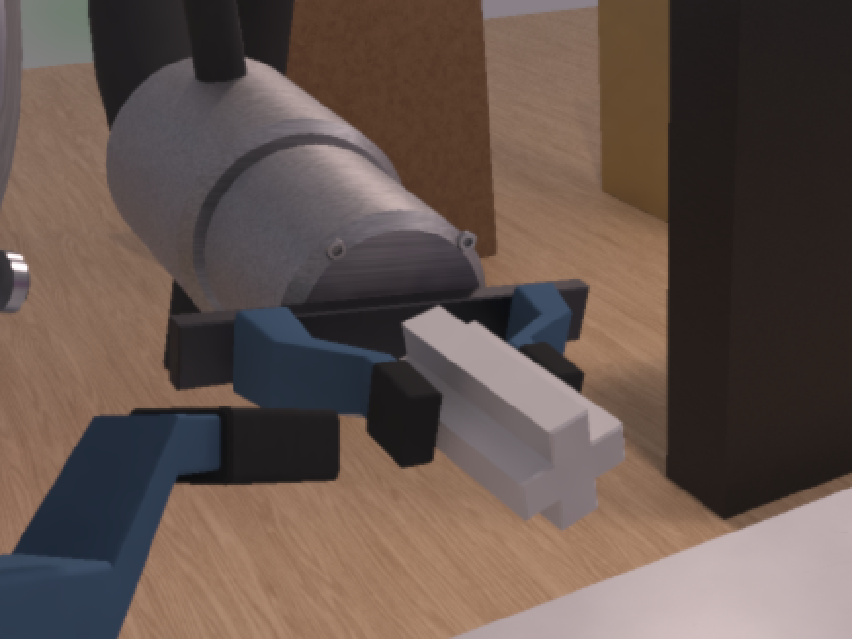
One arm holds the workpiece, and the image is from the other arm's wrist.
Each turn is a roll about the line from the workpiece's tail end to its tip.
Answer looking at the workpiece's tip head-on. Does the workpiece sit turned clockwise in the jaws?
no
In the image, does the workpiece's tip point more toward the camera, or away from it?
toward
